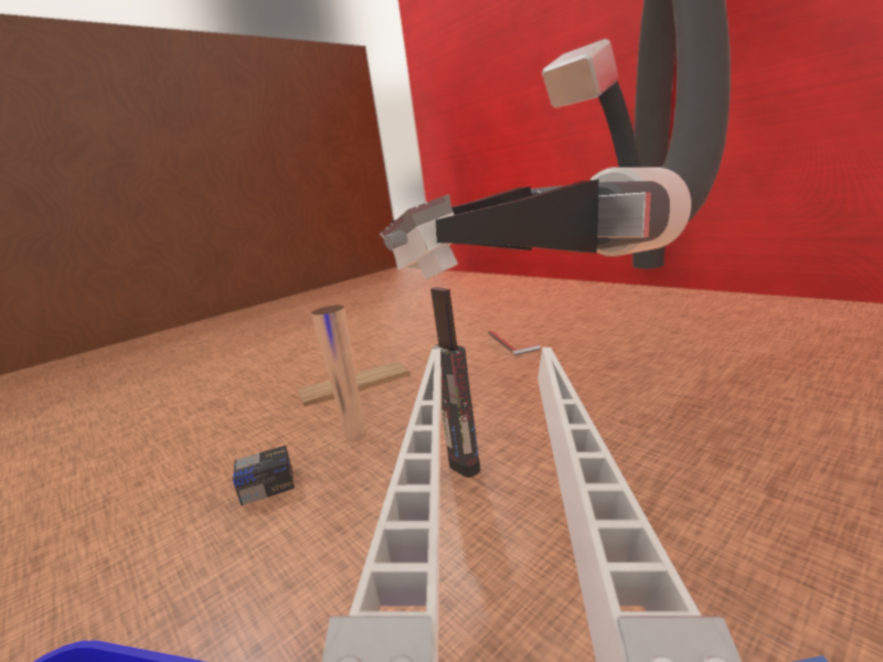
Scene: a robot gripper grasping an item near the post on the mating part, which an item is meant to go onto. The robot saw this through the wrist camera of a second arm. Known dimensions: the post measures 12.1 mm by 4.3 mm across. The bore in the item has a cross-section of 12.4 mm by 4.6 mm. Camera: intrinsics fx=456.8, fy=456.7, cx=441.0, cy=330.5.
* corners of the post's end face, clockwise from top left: (429,288), (435,286), (451,289), (444,291)
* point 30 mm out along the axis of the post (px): (431,226)
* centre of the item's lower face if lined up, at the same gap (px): (437,273)
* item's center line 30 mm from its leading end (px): (413,215)
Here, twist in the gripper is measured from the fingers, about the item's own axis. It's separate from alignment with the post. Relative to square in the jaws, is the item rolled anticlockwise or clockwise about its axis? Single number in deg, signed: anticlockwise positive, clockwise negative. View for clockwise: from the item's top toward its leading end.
+1
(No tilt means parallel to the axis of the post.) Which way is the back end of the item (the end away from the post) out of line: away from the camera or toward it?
Away from the camera
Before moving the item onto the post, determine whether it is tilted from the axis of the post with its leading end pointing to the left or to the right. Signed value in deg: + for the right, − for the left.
+18
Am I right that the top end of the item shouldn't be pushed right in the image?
No
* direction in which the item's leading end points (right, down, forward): [0.44, 0.89, 0.09]
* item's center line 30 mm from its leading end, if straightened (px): (432,209)
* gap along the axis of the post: 7.9 mm
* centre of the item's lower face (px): (441,272)
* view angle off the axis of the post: 77°
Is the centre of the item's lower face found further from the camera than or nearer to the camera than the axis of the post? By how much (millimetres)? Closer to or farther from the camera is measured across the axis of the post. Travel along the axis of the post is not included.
Unclear from this view: probably between 3.0 mm nearer and 8.0 mm further. A closer look or another angle would help.
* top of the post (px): (440,288)
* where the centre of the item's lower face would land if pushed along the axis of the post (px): (443,287)
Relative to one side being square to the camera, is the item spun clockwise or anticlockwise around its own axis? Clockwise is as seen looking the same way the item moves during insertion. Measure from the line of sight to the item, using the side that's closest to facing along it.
anticlockwise
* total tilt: 22°
